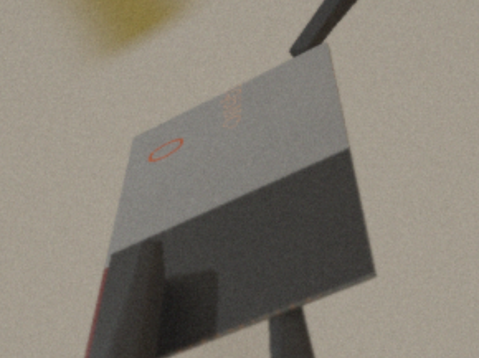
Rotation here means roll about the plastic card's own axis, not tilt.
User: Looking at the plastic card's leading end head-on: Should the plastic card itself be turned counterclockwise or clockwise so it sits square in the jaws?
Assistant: Counterclockwise
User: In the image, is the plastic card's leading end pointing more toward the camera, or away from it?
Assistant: Away
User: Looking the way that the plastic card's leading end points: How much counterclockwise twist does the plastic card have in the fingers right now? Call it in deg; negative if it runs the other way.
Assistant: +28
